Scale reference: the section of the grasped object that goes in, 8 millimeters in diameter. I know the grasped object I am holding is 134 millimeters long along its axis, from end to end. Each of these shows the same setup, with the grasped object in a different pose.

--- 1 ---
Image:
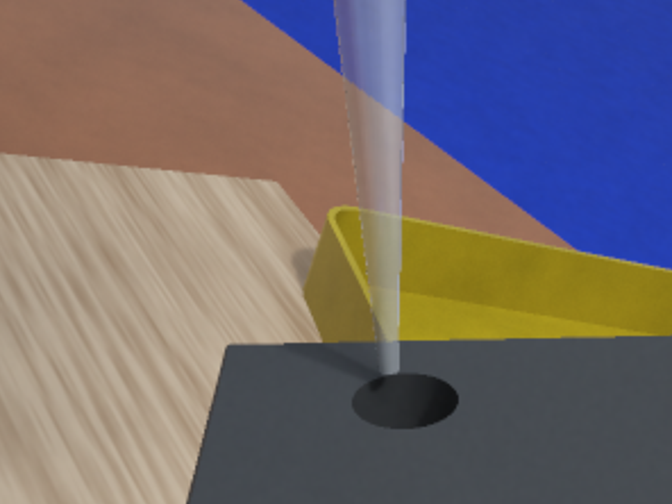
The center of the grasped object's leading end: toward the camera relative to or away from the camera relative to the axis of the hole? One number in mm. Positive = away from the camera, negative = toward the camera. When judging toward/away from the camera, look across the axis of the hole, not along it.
3

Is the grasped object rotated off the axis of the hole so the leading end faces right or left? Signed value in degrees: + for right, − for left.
0

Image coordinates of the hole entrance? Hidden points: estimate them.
[405, 400]

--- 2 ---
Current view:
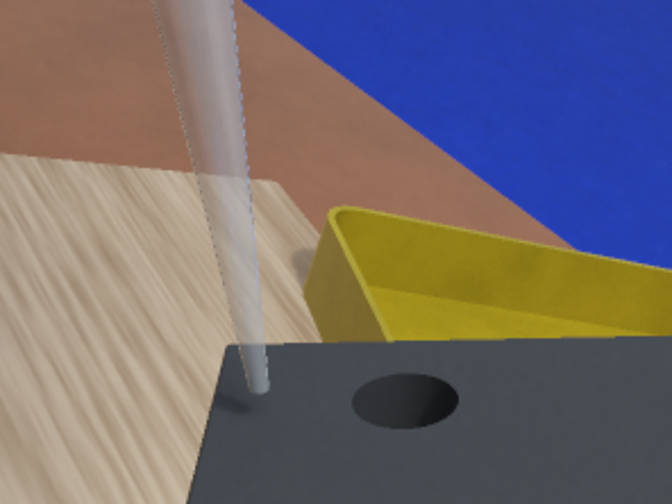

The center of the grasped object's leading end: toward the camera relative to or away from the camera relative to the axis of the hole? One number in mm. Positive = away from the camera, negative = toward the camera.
-1

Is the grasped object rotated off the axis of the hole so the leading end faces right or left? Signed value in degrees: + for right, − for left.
2

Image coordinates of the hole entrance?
[405, 400]

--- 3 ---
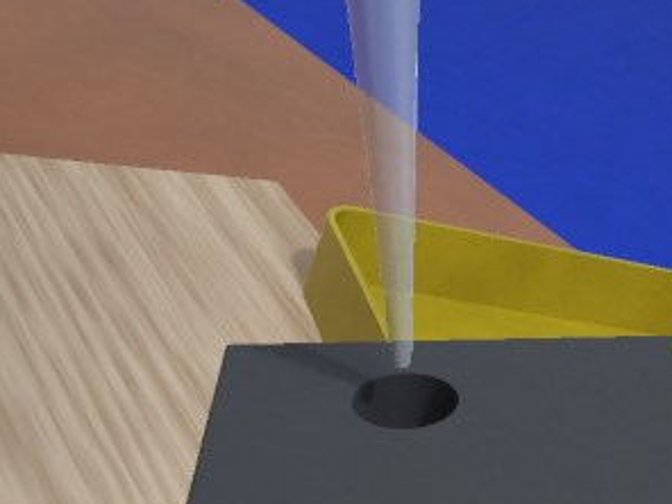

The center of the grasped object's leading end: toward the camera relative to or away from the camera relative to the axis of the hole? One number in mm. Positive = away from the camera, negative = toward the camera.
0

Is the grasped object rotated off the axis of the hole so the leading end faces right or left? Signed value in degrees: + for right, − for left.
0

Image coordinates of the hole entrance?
[405, 400]

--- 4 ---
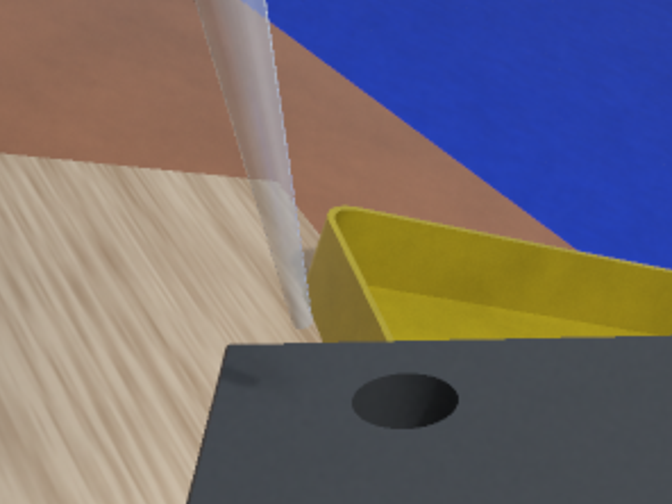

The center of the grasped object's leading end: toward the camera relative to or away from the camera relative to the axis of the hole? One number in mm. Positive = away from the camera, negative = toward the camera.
0

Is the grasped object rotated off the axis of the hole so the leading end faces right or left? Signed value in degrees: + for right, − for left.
6

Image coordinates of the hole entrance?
[405, 400]

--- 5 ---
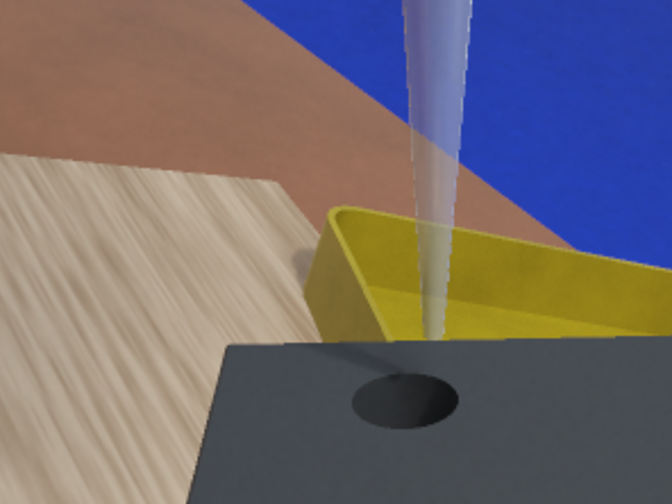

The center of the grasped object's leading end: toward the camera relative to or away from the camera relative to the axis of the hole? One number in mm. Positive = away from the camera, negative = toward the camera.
2

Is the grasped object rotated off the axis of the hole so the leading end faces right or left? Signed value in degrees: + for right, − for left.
-2

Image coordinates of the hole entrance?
[405, 400]

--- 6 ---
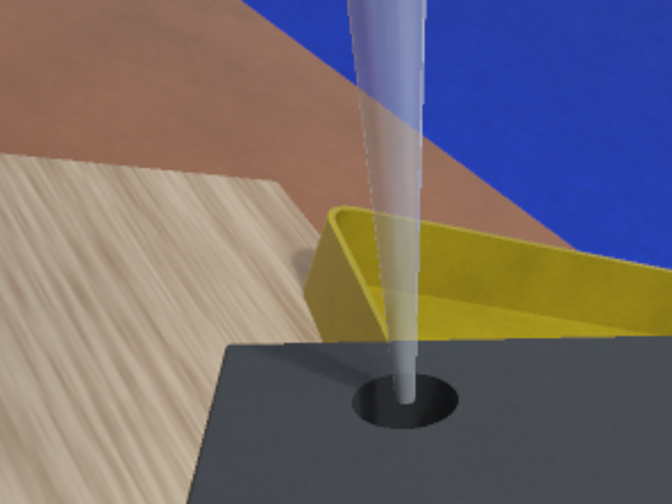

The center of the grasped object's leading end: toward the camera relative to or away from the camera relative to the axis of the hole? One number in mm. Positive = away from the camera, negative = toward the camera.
0

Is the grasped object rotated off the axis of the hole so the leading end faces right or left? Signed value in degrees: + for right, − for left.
0

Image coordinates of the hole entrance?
[405, 400]

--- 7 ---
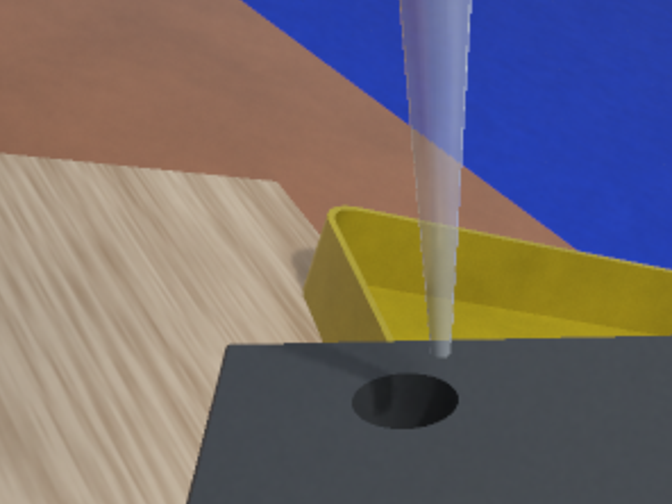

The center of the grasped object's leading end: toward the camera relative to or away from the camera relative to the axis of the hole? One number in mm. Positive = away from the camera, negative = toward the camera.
-1

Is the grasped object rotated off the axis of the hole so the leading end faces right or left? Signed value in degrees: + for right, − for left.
-1

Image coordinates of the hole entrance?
[405, 400]
